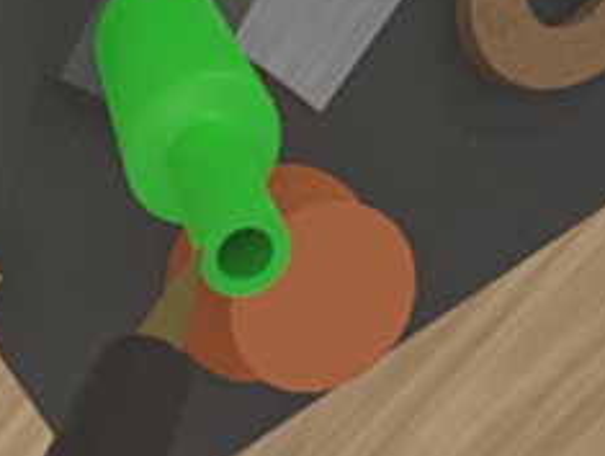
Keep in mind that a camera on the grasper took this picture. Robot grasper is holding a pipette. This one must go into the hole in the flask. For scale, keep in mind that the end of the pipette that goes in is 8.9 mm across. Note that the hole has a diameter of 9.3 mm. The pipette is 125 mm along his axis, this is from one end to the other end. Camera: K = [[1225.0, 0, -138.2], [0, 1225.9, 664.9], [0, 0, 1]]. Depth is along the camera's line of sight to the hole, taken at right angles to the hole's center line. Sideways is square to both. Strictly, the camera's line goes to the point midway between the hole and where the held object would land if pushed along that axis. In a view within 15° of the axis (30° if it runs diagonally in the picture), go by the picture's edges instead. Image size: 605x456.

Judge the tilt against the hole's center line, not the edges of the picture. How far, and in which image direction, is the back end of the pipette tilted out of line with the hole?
16° to the left
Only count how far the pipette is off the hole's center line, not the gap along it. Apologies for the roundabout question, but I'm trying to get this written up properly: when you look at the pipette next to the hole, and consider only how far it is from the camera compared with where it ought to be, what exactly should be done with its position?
Move it farther from the camera
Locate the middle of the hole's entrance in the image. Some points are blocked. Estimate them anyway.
(245, 254)
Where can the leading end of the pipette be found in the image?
(199, 251)
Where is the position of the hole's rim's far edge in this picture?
(253, 278)
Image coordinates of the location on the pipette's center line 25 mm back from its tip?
(170, 316)
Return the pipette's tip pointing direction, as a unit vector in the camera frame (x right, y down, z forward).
[0.37, -0.63, 0.68]
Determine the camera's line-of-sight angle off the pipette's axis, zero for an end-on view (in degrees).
24
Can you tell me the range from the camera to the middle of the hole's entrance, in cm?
22.6 cm
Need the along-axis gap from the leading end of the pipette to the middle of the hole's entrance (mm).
2
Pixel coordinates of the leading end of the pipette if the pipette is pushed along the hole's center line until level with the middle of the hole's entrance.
(198, 247)
